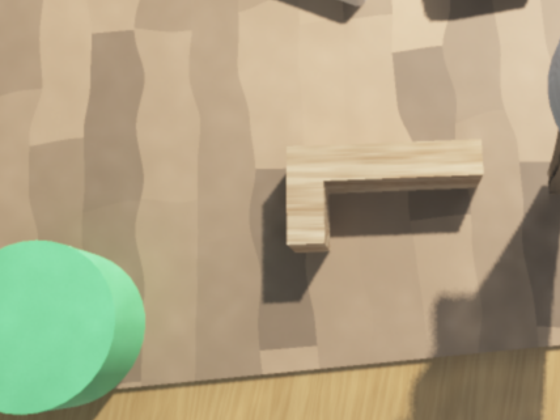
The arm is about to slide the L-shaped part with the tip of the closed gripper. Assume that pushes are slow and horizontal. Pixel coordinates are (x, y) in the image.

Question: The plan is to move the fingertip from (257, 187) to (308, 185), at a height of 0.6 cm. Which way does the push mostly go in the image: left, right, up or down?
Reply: right

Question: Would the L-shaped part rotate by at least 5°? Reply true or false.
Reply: false
